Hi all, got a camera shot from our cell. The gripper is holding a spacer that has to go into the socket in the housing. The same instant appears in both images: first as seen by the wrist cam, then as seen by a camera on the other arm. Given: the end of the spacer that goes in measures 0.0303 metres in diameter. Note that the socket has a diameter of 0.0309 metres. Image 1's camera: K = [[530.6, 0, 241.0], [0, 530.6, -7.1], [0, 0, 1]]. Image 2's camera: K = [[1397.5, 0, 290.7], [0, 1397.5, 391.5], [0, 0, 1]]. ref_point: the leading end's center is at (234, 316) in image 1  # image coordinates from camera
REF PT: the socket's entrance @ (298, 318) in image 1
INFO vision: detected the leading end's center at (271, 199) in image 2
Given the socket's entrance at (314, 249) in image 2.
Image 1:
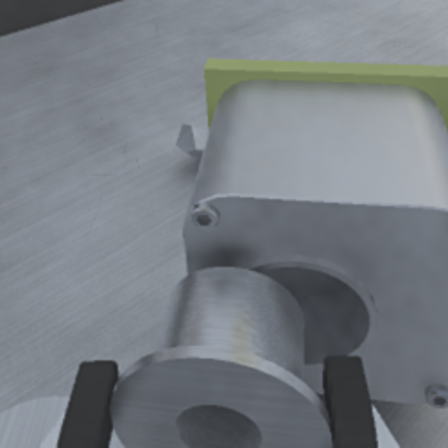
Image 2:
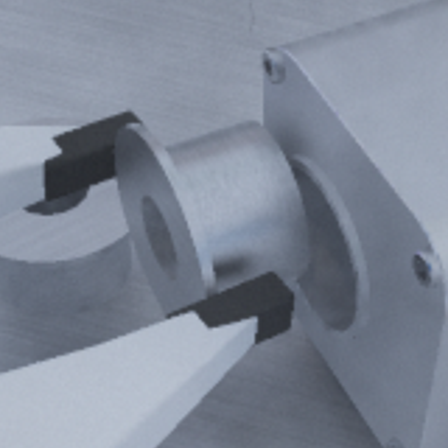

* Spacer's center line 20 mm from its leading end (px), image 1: (220, 418)
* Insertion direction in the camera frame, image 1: [0.12, -0.38, 0.92]
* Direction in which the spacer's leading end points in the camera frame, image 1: [0.12, -0.38, 0.92]
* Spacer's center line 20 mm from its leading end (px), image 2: (171, 233)
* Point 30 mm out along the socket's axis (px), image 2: (160, 305)
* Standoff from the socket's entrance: 2 mm
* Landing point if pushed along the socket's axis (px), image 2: (279, 196)
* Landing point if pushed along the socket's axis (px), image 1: (236, 309)
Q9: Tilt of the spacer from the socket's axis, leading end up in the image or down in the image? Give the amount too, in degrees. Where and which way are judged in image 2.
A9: 0 deg
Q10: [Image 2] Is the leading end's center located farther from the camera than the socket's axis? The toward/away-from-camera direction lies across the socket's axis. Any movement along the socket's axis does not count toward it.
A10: Yes
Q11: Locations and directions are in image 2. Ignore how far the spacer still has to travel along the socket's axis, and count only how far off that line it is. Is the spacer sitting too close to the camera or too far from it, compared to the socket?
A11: Too far
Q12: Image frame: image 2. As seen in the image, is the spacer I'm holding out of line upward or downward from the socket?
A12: upward
